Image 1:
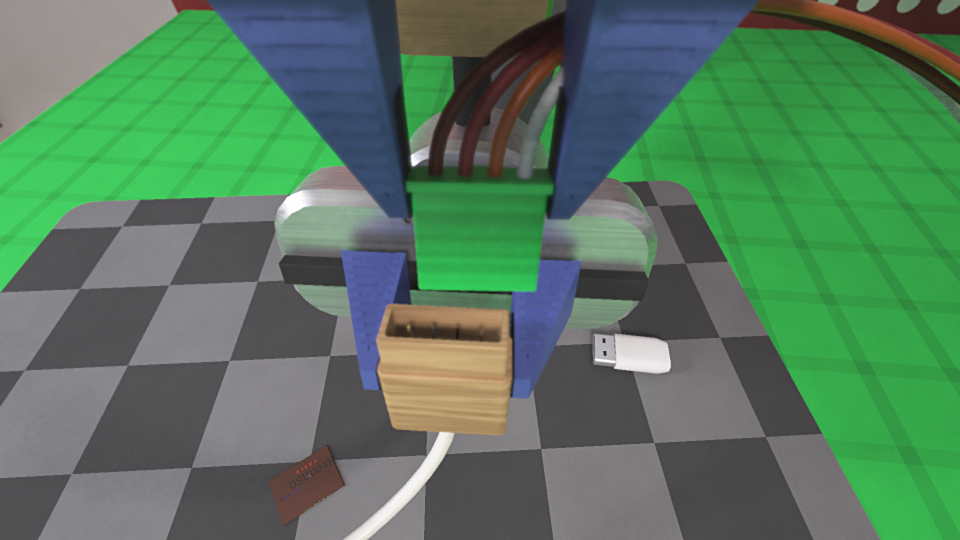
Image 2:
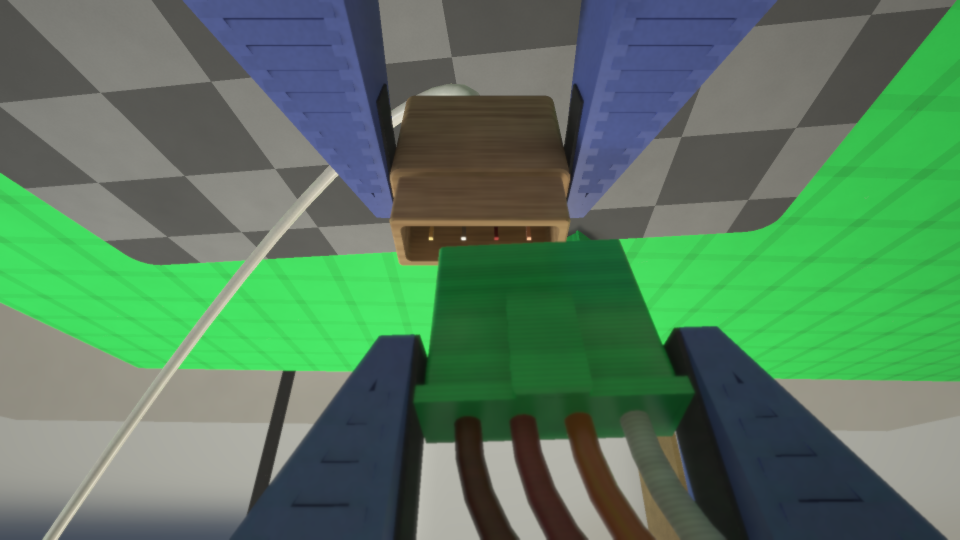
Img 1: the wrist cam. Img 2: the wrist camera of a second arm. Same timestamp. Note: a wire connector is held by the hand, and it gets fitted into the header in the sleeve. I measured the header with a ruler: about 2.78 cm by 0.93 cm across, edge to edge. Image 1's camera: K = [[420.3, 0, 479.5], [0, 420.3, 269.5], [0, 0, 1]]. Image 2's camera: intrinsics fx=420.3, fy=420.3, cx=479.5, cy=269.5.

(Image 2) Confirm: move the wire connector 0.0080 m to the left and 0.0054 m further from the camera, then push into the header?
Not yet. Swing the wire connector's rear end 8.3° further from the camera, pivoting on its leading end. Roll it 3.2° clockwise, as seen from its rear end. Then make that move, and guide it straight in.
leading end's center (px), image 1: (477, 280)
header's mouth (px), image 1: (444, 324)
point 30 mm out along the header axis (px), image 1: (437, 223)
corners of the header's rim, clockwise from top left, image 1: (392, 307), (502, 313), (501, 342), (383, 336)
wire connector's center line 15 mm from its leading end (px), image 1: (478, 224)
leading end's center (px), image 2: (528, 263)
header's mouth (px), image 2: (479, 244)
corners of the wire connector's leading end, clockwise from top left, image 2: (438, 245), (620, 237), (612, 279), (445, 286)
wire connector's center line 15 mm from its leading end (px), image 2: (539, 339)
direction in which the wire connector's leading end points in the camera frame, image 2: [0.00, -0.67, 0.75]
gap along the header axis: 0.0096 m
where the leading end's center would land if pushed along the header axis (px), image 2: (524, 220)
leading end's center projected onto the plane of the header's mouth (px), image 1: (477, 308)
